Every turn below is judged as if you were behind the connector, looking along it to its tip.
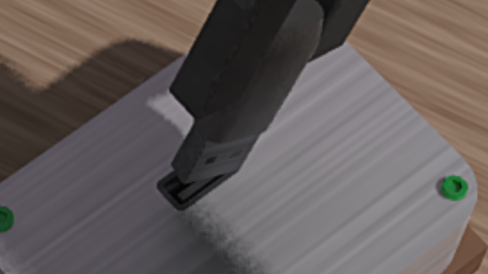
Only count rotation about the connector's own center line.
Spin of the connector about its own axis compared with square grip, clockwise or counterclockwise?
clockwise
